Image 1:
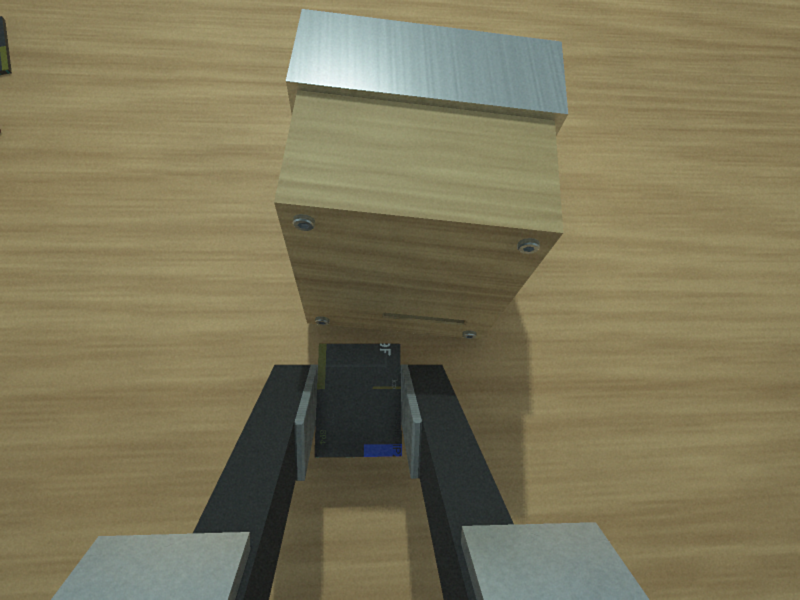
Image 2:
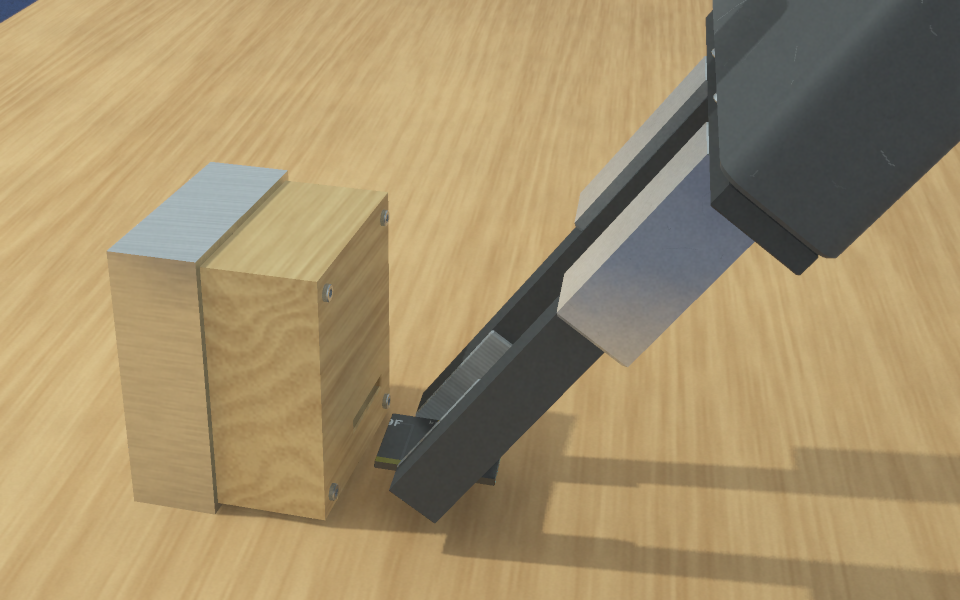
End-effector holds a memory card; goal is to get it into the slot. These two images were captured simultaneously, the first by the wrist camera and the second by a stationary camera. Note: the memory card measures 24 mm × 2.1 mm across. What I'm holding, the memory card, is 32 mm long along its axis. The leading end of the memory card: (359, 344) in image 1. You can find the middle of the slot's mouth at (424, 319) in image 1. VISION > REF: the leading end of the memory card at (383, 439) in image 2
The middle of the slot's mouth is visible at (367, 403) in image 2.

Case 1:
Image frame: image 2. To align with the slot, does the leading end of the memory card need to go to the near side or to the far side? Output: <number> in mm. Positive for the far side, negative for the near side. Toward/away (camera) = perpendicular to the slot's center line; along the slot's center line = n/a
16.8
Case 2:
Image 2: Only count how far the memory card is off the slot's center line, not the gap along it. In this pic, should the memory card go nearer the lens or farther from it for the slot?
Farther
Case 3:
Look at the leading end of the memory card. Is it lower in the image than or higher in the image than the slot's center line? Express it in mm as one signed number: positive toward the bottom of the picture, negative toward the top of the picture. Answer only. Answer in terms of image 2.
9.3
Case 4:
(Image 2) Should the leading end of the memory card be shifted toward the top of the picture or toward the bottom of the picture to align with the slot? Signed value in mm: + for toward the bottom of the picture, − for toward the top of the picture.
-9.3
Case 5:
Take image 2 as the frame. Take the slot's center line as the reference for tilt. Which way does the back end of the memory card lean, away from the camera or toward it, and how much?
Away from the camera, 6 degrees.
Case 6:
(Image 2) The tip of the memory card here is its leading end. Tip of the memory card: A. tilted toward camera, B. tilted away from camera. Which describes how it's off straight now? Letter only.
A
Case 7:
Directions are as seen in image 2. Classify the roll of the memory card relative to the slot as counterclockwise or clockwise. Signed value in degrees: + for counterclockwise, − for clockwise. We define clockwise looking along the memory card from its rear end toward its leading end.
0
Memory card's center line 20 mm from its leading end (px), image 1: (359, 412)
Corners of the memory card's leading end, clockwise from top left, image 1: (318, 343), (400, 343), (399, 345), (319, 344)
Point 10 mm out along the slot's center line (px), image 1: (423, 349)
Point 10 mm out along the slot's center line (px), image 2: (401, 407)
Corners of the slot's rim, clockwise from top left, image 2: (380, 376), (380, 386), (353, 431), (353, 420)
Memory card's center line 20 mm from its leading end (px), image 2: (456, 450)
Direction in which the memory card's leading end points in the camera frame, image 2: [-0.99, -0.14, 0.09]
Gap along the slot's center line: 10.5 mm
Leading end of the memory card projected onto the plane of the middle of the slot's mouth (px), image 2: (346, 434)
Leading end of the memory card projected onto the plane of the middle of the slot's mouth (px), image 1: (363, 311)
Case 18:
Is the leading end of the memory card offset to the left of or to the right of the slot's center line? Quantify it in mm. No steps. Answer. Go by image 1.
19.1 mm left
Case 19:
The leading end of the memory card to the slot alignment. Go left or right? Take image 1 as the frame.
Right
